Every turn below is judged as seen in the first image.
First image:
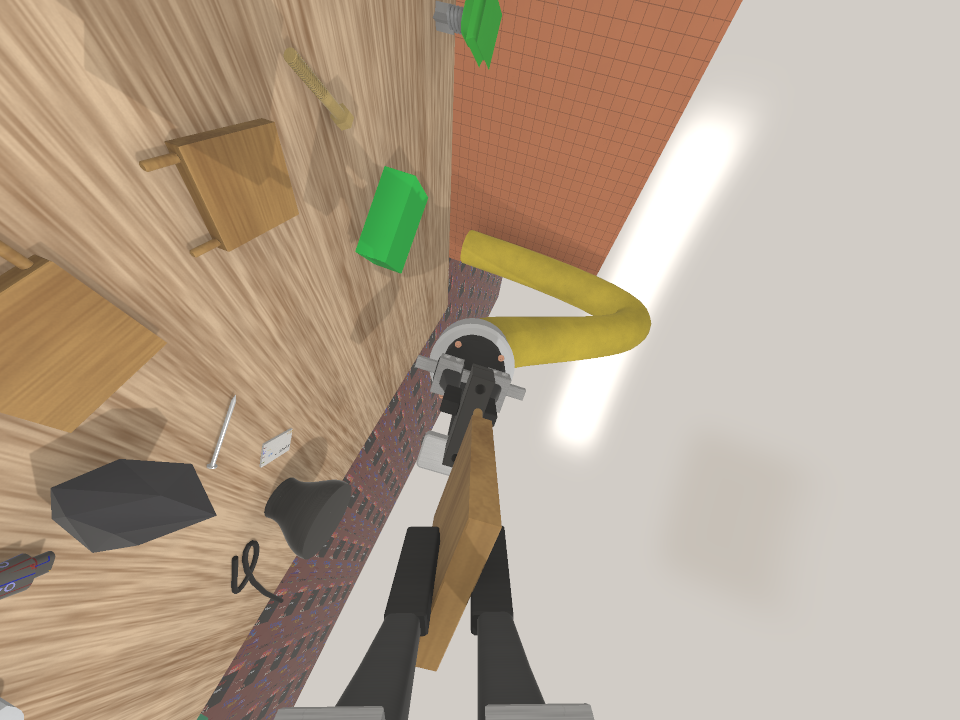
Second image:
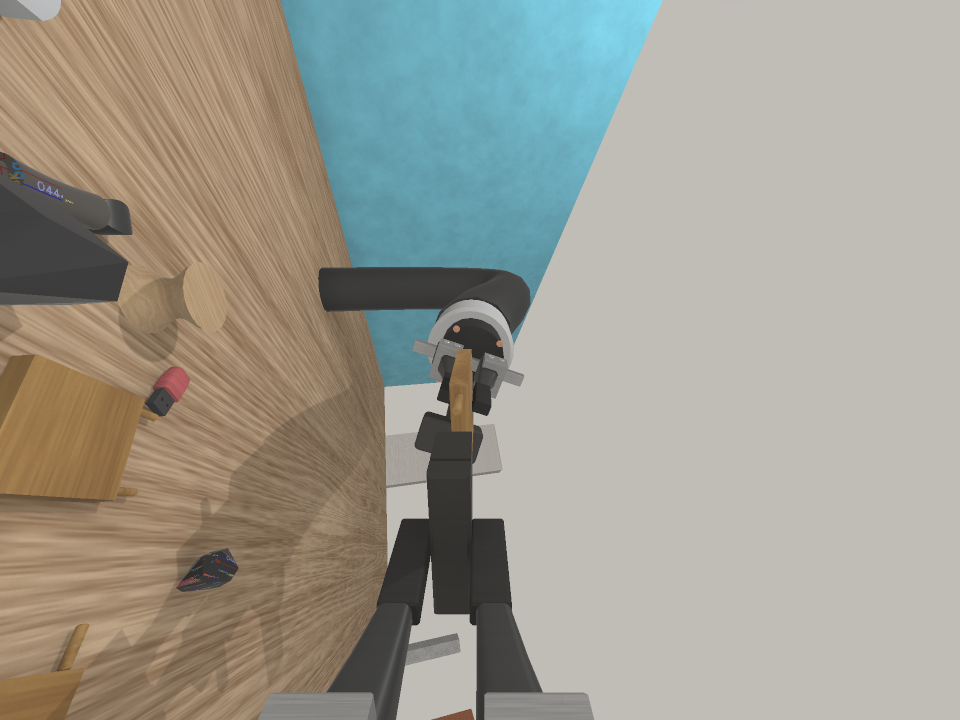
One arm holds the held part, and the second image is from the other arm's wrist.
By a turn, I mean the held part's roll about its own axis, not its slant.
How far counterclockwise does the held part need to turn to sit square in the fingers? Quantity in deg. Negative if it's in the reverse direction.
20.3
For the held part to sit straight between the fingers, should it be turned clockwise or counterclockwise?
Counterclockwise
